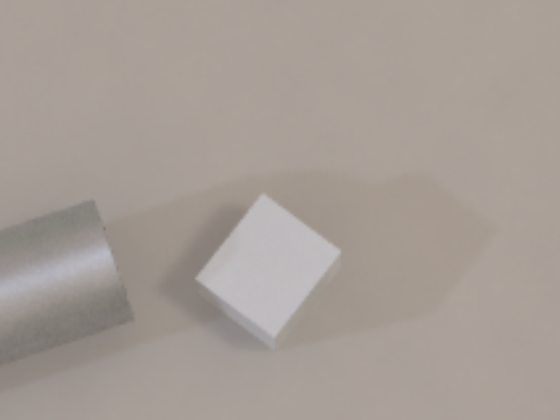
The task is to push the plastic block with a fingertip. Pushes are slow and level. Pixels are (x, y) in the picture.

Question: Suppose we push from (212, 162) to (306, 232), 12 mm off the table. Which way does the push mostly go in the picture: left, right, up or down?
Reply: right

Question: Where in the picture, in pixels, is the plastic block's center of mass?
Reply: (269, 272)

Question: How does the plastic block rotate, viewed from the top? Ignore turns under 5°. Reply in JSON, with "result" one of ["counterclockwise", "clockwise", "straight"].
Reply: {"result": "clockwise"}
